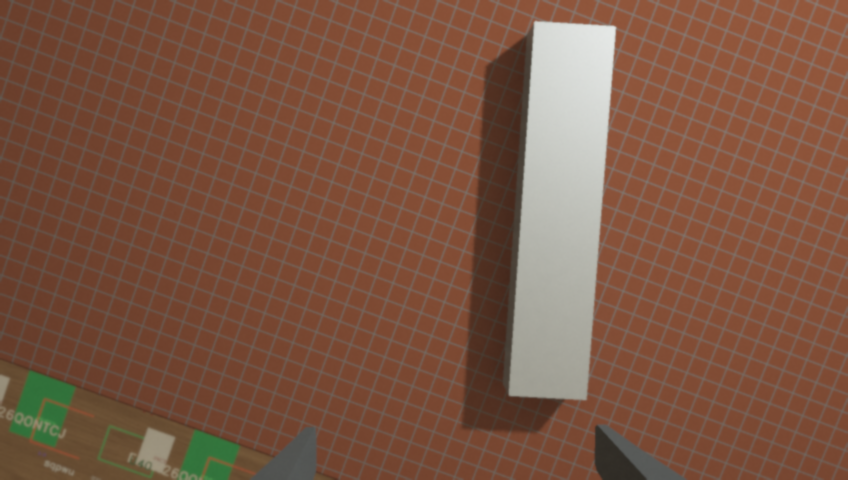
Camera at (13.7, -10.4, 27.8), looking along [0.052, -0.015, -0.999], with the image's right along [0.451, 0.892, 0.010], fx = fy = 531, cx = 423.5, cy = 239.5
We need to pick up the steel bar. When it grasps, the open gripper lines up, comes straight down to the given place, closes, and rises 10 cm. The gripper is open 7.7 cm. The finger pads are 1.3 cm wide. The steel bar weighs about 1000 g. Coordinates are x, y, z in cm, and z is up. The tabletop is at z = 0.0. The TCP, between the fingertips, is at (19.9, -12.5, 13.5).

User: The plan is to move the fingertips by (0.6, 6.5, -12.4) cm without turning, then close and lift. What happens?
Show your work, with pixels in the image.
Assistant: Open fingertips: (483, 292) and (634, 292)
Their height above the table: 1.1 cm
Way in: clear.
The fingers overlap it by 0.7 cm from their tips.
Width at the pads: 3.8 cm
Once gripped, the pads press on it head-on.
Weight: about 1000 g
Center of mass: (556, 214), 4.0 cm horizontally from the middle of where it's gripped
That's more twist than the pads can resist.
Answer: It swings in the fingers, since they grip too far from its center of mass.
